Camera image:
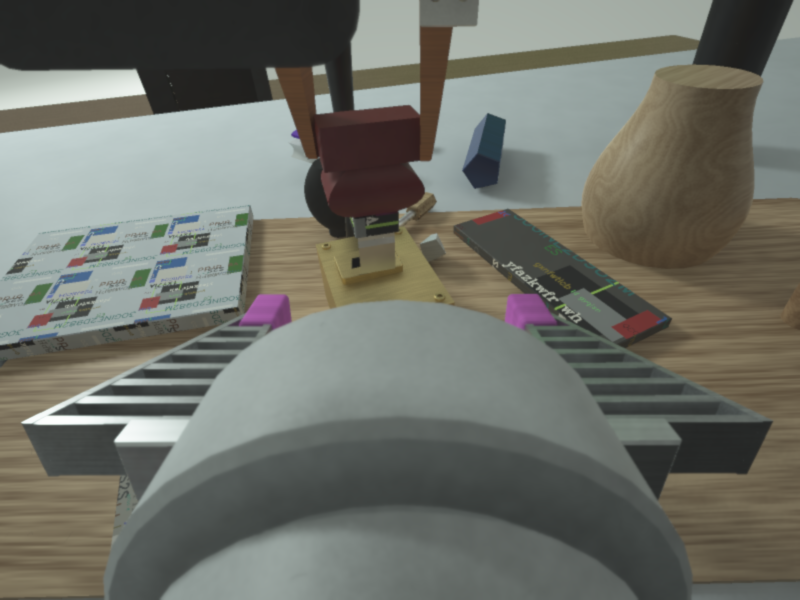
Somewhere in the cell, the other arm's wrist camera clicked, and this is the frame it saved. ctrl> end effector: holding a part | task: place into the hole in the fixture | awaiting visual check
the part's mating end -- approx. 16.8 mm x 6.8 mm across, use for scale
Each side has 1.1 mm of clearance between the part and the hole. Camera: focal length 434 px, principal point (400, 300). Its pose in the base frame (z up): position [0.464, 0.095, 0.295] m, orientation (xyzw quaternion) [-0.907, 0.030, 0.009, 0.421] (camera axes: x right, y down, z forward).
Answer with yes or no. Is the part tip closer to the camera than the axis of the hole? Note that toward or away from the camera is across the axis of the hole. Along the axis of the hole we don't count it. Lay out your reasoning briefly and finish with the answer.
Tip at (377, 267), hole at (367, 259)
Gap along the axis ≈ 9.4 mm
Pushed straight in, it lands at (378, 282)
Its miss has a component of 23.7 px closer to the camera
Scale that way ≈ 1.15 px/mm
Offset = 23.7 / 1.15 = 20.6 mm
Answer: Yes

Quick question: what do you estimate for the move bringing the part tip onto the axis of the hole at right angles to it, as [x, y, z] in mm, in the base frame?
[-5.5, 20.3, 0.0]

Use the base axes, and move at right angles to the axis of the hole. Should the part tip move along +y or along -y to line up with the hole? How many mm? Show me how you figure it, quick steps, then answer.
Move right ≈ -4.3 mm, along [1.00, 0.06, 0.00]
Move farther from the camera ≈ 20.6 mm, along [-0.06, 1.00, 0.00]
y: -4.3 × 0.06 + 20.6 × 1.0 = 20.3 mm
Answer: 20.3 mm +y

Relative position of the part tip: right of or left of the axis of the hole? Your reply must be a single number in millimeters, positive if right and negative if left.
+4.3

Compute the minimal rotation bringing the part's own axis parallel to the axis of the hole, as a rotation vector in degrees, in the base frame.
[0, -1, 0]

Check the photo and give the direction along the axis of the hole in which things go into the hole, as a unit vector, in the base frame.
[0.00, 0.00, -1.00]

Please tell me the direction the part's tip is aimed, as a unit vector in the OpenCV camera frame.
[0.02, 0.77, 0.64]

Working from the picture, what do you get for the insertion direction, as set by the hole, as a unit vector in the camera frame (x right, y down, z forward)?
[0.04, 0.76, 0.65]

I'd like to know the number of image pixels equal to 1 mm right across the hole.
1.9

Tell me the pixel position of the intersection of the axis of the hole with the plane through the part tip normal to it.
(366, 245)

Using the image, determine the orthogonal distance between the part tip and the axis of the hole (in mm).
21.0
